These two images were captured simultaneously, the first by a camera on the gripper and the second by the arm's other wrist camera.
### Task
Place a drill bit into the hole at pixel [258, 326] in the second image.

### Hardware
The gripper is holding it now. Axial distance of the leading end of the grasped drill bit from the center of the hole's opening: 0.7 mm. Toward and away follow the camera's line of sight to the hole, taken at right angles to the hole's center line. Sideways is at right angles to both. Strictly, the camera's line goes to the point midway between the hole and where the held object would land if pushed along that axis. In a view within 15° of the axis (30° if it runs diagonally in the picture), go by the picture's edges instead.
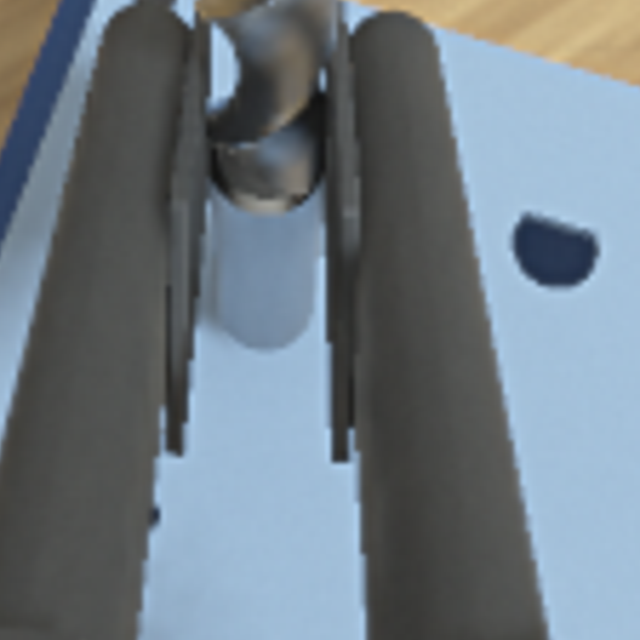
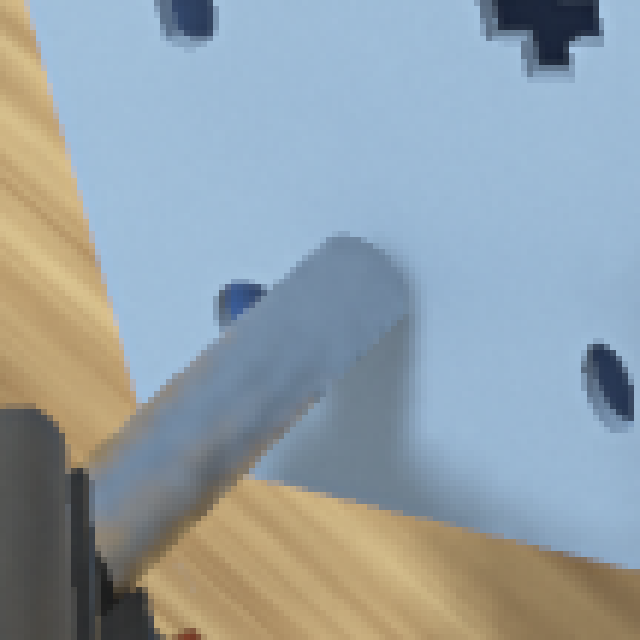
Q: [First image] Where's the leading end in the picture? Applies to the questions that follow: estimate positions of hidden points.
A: (265, 302)
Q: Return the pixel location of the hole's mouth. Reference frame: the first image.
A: (232, 143)
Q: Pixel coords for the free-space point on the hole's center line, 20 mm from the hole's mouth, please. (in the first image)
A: (230, 63)
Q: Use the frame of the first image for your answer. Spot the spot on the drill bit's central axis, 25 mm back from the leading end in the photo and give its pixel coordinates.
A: (265, 218)
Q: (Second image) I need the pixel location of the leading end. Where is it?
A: (364, 276)
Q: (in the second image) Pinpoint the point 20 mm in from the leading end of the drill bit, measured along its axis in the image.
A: (227, 407)
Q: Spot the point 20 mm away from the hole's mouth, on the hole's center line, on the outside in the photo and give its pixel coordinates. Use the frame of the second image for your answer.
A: (120, 450)
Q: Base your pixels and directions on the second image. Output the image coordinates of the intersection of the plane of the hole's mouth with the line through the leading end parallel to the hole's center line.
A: (368, 272)
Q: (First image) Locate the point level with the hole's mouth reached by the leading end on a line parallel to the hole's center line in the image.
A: (265, 304)
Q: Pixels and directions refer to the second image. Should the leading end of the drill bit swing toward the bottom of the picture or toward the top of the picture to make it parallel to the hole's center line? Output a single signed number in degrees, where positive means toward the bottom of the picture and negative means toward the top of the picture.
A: 0
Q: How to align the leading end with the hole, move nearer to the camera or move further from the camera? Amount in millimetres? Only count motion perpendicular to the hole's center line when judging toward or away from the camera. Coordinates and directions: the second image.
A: Further, 15 mm
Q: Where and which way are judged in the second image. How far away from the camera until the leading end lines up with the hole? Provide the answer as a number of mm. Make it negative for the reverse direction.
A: 15
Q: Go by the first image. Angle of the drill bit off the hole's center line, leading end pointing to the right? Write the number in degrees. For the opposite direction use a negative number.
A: 0
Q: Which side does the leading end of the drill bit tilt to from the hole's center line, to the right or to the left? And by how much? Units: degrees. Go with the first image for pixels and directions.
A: 0 deg
